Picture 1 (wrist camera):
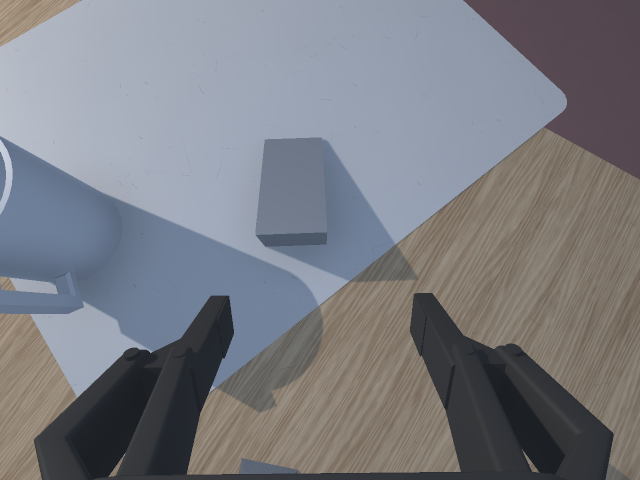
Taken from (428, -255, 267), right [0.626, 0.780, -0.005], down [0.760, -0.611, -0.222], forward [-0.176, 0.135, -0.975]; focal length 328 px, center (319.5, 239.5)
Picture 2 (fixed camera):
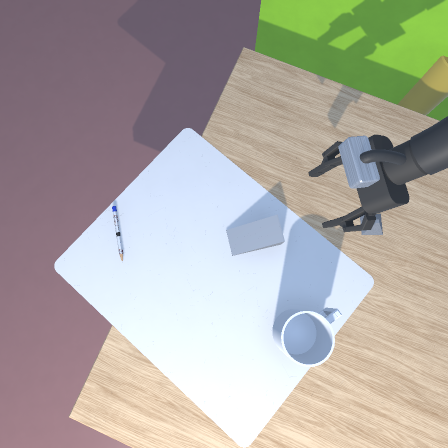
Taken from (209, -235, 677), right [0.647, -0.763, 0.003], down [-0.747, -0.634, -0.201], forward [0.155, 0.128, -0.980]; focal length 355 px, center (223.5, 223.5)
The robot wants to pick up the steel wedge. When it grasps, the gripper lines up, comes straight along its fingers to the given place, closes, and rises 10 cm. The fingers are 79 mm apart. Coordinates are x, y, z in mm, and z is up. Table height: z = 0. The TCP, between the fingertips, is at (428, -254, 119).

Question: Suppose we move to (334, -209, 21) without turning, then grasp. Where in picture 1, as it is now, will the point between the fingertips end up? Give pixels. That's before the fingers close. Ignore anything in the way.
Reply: (291, 183)

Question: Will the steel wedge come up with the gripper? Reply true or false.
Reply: true
